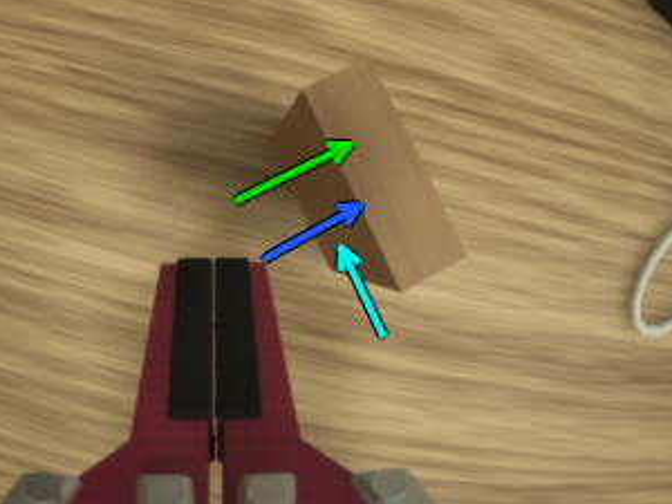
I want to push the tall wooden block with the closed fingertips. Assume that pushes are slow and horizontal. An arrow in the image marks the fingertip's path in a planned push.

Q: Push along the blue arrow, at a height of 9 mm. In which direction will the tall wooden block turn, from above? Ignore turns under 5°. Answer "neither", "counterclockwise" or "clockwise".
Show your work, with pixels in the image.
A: The push goes from (265, 258) to (359, 206).
In the image, it goes mostly right.
The center of mass is at (346, 187). Projected to the push's height, it's at (324, 195).
The push's line passes below the center of mass.
Pushing right, below the center of mass, turns it counterclockwise.
Answer: counterclockwise
